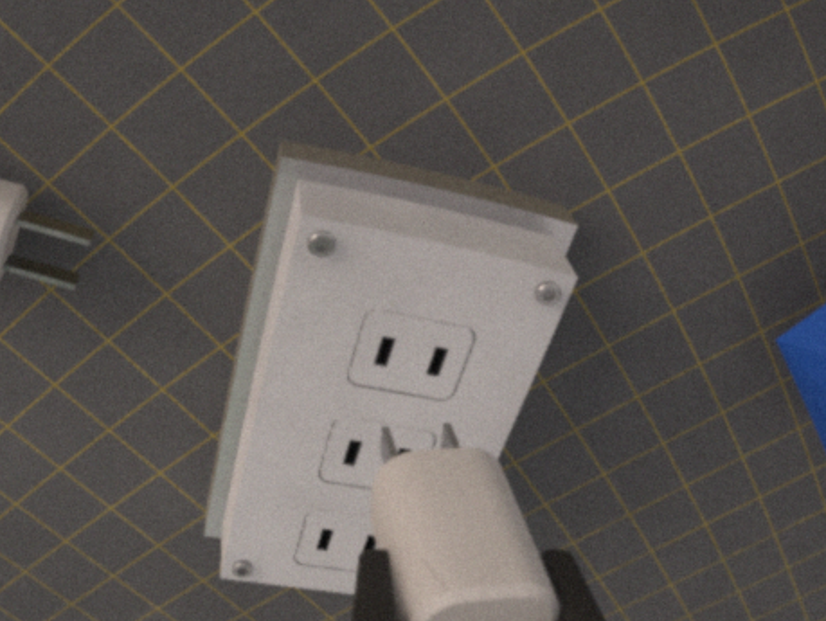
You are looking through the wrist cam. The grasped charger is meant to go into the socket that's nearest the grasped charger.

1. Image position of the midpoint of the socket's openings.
[411, 356]

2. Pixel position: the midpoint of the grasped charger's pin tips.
[414, 436]

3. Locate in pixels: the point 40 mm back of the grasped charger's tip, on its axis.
[461, 571]

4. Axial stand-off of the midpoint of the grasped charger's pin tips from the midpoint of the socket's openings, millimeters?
31.3 mm

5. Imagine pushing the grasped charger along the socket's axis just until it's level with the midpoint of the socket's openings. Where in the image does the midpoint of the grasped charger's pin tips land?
[397, 355]

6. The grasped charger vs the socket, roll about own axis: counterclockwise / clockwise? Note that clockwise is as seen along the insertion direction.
counterclockwise

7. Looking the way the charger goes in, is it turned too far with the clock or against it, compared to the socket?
Against it

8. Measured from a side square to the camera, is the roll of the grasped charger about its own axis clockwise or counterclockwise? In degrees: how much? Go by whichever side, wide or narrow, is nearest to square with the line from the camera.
clockwise, 19 degrees

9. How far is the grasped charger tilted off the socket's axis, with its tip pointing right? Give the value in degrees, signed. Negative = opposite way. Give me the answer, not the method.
-5

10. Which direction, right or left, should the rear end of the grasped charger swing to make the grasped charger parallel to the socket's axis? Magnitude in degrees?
left, 5 degrees

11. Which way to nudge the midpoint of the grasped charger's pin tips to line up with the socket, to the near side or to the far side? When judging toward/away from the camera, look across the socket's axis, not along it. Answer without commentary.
far side

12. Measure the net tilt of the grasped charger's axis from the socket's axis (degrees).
5 degrees
